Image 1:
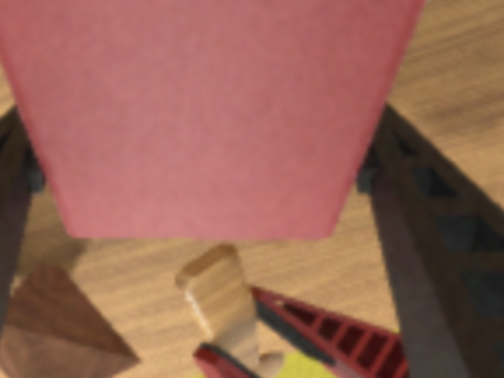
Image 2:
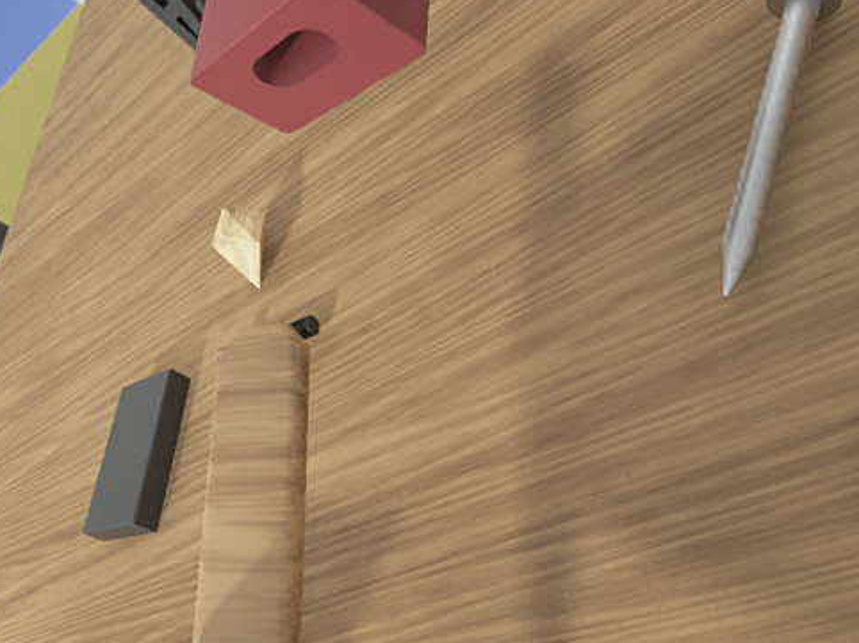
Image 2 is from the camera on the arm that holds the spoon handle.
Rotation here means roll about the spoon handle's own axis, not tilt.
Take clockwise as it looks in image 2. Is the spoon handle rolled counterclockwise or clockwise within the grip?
Counterclockwise
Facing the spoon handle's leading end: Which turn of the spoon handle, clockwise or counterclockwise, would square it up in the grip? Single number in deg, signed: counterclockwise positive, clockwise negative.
+23
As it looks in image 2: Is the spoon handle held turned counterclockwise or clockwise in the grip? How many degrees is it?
Counterclockwise, 23°
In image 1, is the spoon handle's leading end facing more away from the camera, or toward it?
Toward
